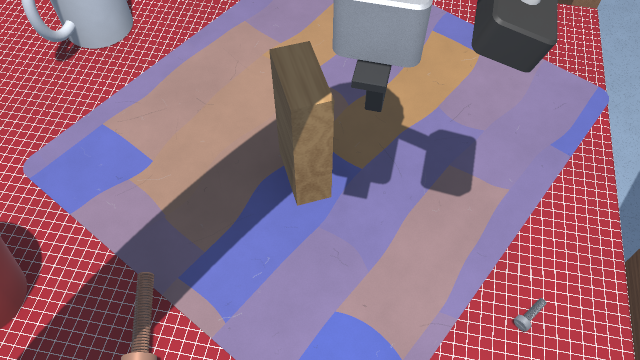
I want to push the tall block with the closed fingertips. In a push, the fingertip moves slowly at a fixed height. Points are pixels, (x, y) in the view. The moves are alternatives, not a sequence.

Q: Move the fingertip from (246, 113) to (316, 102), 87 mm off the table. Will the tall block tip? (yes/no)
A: yes

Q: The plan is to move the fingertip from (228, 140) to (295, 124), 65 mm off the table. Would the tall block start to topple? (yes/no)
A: yes
